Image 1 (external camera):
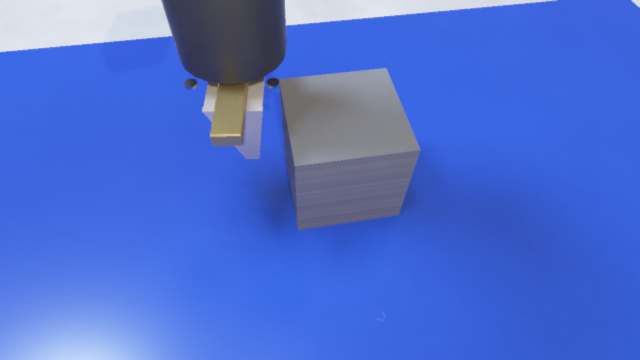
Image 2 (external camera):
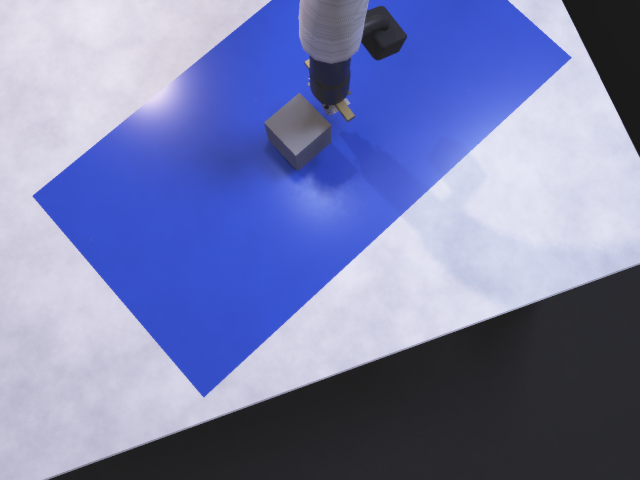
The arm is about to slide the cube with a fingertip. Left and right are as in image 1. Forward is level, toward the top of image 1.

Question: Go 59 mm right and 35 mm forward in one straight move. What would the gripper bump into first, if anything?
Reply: The cube
